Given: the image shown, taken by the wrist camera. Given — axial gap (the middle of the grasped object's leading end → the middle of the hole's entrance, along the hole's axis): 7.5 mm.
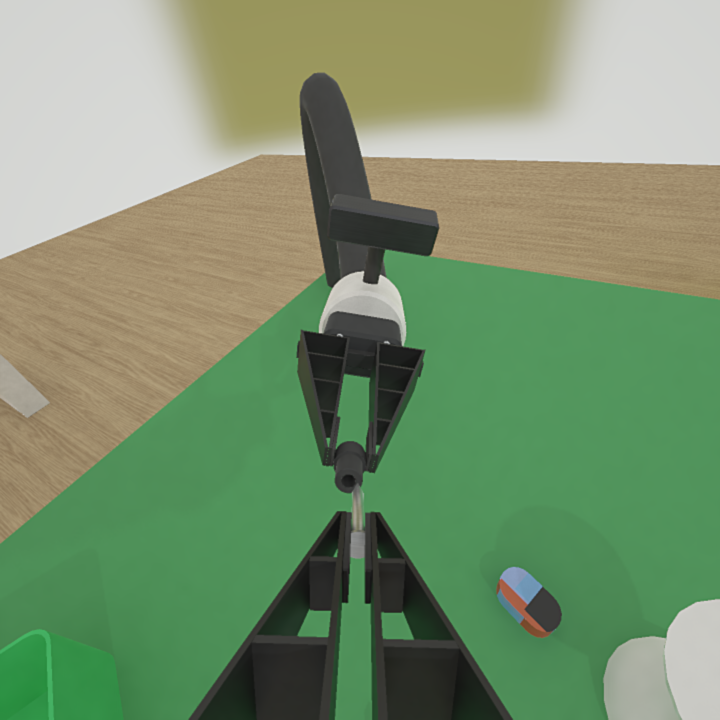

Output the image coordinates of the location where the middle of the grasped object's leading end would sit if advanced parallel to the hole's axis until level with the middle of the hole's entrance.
x=357, y=474
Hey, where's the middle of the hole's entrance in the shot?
x=348, y=481
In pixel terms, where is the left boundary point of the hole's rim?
x=341, y=481
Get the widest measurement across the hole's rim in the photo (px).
14 px
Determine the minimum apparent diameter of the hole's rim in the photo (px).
13 px
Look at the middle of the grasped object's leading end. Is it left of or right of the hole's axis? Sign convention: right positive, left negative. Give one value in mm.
3.9
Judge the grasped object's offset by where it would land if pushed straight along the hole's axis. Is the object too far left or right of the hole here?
right
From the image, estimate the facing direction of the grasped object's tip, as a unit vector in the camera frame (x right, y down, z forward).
[-0.01, -0.22, 0.98]
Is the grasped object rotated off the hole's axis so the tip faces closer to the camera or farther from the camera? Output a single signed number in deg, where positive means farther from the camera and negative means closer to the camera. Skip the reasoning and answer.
1
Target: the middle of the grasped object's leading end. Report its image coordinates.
x=357, y=484
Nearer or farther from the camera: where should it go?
farther
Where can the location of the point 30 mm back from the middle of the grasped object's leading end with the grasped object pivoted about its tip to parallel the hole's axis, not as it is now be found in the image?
x=356, y=534
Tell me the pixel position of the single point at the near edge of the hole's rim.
x=348, y=474
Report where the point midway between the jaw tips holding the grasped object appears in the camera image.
x=358, y=526
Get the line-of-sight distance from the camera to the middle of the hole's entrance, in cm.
16.9 cm
